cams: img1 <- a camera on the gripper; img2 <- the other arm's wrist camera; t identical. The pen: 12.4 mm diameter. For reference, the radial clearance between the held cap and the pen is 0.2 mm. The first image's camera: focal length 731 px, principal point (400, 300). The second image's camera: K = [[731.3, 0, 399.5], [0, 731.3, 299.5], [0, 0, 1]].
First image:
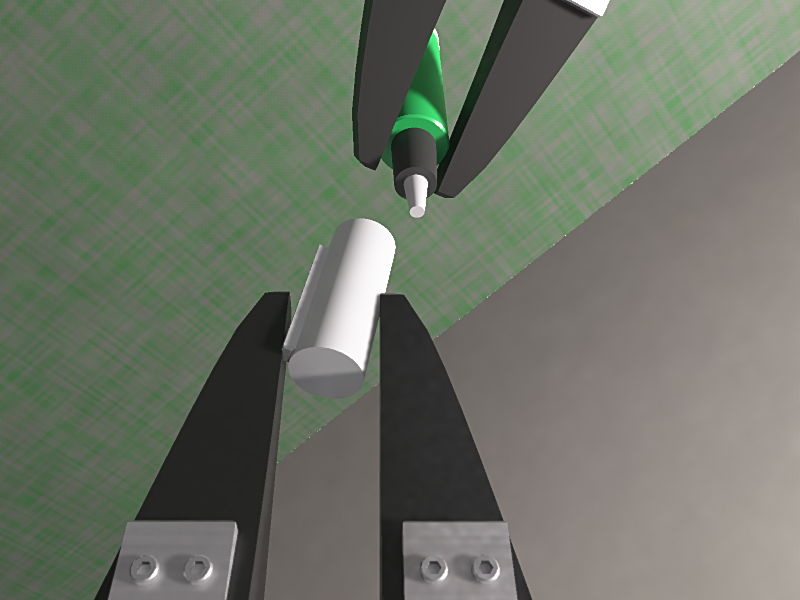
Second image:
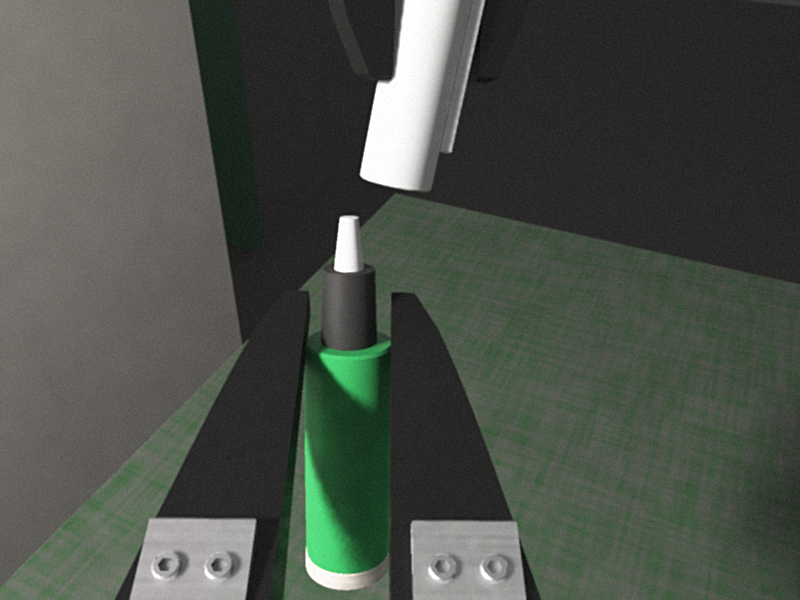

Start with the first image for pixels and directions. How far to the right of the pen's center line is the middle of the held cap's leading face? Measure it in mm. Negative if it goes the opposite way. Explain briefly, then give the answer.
Leading end at (363, 243), pen at (417, 211)
Gap along the axis ≈ 5.9 mm
Pushed straight on, it lands at (364, 227)
Its miss has a component of 53.3 px left
Scale that way ≈ 3.98 px/mm
Offset = 53.3 / 3.98 = 13.4 mm
Final answer: -13.4

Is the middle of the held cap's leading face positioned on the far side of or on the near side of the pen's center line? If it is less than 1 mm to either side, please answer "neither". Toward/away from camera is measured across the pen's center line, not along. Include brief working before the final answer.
The first image: leading end at (363, 243), pen at (417, 211)
The second image: leading end at (395, 183), pen at (349, 217)
Let g be the gap along the axis, d the offset away from the first image's camera, and s the offset to the right in the first image
s ≈ -13.4 mm
In the first image it looks 7.0 mm out along the axis: 0.65 g + 0.76 d + 0.04 s = 7.0
In the second image it looks 7.7 mm out along the axis: 0.98 g + 0.17 d - 0.08 s = 7.7
Solving: g = 5.9 mm, d = 4.9 mm
Final answer: Far side

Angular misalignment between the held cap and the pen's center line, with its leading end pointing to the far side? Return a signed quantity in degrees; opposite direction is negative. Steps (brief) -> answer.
Leading end at (363, 243)
30 mm back along its center line: (339, 328)
If it were straight, that would be at (362, 336)
The difference has a component of 6.2 px to the near side
At about 2.96 px/mm, that's 6.2 / 2.96 = 2.1 mm
Its rear end leans asin(2.1 / 30) = 4° that way, so its leading end points to the far side
Final answer: 4

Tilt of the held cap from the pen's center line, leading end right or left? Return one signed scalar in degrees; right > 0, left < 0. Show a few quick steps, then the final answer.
Leading end at (363, 243)
30 mm back along its center line: (339, 328)
If it were straight, that would be at (362, 336)
The difference has a component of 22.5 px left
At about 4.56 px/mm, that's 22.5 / 4.56 = 4.9 mm
Its rear end leans asin(4.9 / 30) = 9° that way, so its leading end points right
Final answer: 9
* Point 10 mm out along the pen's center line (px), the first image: (418, 239)
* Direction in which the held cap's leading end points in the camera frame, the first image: [0.14, -0.68, 0.72]
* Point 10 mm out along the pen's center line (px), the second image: (349, 169)
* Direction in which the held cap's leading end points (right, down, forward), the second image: [-0.20, 0.94, 0.27]
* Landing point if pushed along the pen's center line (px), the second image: (395, 209)

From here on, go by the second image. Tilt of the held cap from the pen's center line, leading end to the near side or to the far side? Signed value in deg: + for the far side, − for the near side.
-1

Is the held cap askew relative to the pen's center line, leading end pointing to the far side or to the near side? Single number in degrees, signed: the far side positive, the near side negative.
-1

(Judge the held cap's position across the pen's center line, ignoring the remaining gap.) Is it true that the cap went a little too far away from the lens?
Yes

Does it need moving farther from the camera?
No.
